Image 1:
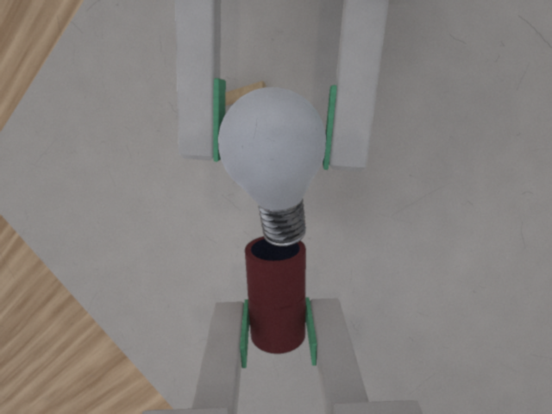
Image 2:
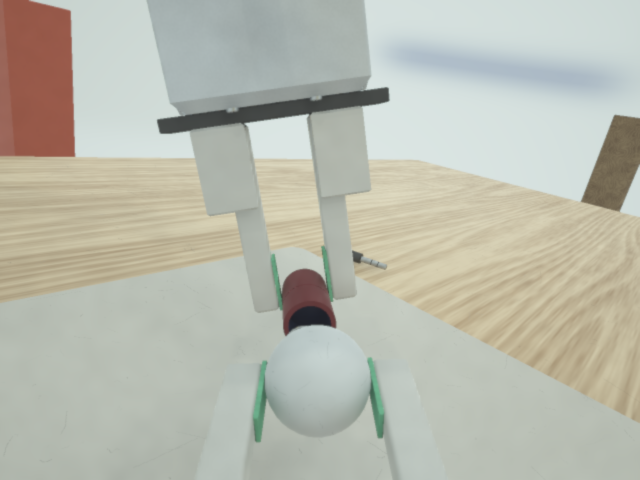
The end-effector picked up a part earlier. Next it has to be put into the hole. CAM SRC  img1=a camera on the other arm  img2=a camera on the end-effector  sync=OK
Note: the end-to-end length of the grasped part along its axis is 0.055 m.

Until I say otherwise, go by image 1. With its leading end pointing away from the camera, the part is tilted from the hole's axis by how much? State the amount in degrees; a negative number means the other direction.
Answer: 12.1

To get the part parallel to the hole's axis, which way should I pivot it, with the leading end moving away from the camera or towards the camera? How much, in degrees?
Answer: towards, 12.1°

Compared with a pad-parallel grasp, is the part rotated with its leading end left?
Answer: no

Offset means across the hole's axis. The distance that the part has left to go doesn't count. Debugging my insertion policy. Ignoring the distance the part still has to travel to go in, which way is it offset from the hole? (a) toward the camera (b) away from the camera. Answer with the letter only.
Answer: b

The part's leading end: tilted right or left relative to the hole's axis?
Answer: right

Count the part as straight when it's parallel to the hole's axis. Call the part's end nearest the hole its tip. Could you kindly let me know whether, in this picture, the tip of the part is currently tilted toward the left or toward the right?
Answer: The tip is tilted toward the right.

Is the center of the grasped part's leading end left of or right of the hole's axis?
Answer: right

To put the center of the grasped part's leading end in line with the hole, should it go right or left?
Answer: left

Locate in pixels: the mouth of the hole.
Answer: (275, 248)

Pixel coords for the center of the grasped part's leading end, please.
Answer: (284, 233)

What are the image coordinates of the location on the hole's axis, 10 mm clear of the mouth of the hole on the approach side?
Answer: (274, 224)

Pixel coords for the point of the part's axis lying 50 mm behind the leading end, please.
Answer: (267, 107)

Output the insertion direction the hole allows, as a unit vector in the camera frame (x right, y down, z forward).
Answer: [0.03, 0.93, 0.38]

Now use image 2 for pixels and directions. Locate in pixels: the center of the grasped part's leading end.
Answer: (303, 344)

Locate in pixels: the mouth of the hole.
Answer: (309, 325)

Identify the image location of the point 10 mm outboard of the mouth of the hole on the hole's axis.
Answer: (311, 337)

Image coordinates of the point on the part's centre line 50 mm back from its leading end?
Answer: (324, 394)

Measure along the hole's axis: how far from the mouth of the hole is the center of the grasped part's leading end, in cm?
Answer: 0.27 cm

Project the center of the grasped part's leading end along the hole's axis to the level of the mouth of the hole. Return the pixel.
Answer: (303, 341)

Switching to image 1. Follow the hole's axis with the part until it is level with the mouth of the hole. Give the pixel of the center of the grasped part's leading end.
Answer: (284, 239)

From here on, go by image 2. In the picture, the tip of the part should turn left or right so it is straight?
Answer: right
